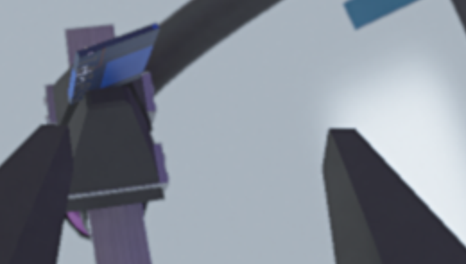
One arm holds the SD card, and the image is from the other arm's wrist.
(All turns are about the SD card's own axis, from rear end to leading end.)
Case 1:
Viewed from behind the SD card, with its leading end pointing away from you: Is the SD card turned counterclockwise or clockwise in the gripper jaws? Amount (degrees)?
18° clockwise

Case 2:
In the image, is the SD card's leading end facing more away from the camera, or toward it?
toward
